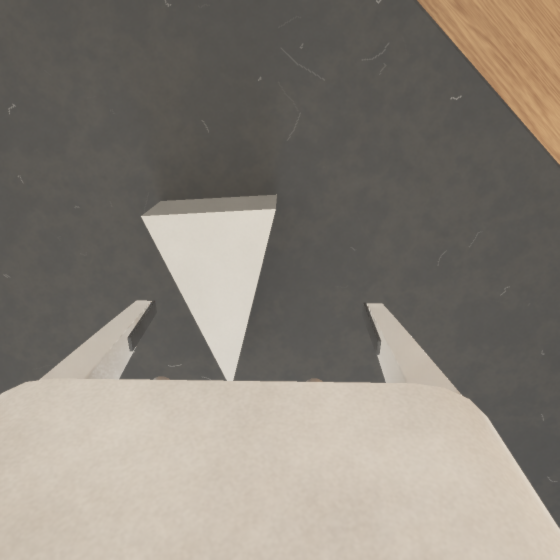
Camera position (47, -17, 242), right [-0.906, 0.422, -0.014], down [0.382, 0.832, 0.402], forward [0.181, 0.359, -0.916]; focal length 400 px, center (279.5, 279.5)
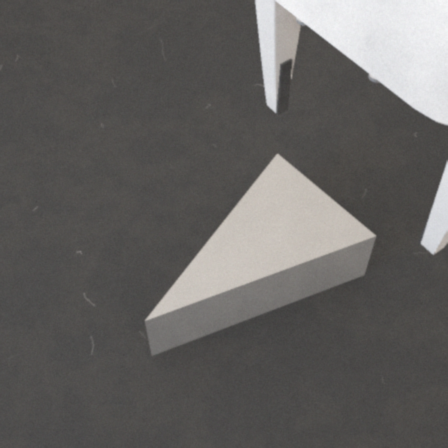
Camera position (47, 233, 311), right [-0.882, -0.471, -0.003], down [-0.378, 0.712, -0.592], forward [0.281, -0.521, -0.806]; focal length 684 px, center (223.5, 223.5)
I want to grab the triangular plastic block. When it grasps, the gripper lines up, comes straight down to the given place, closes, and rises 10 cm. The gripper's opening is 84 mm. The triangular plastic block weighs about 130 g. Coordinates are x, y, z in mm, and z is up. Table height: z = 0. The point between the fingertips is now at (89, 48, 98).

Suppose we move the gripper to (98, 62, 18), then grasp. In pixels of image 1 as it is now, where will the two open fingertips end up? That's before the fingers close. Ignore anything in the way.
(195, 270) and (333, 271)

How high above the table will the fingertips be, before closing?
18 mm

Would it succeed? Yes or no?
No

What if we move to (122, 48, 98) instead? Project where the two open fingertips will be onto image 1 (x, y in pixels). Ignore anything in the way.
(89, 335) and (287, 338)

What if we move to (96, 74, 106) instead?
(169, 372) and (371, 375)

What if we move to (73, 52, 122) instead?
(181, 331) and (422, 334)

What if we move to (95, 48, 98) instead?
(142, 312) and (347, 314)

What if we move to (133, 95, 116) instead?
(114, 452) and (309, 455)

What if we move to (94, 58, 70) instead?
(176, 301) and (350, 303)

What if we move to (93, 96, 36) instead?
(224, 326) and (366, 328)

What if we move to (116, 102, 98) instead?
(169, 421) and (348, 424)
